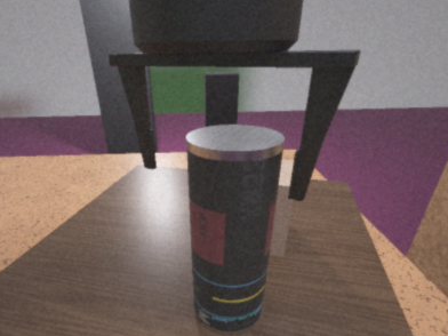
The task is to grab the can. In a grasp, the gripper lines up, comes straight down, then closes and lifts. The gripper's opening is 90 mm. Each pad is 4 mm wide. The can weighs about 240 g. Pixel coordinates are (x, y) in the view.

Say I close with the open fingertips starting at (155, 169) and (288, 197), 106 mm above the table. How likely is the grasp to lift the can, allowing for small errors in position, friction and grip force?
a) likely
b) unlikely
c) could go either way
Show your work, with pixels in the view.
Way in: clear.
The fingers overlap it by 28 mm from their tips.
Width at the pads: 54 mm
Once gripped, the pads press on it about 5° from head-on.
Weight: about 240 g
Center of mass: (230, 236), 3 mm horizontally from the middle of where it's gripped
The pads can hold that.
Answer: a
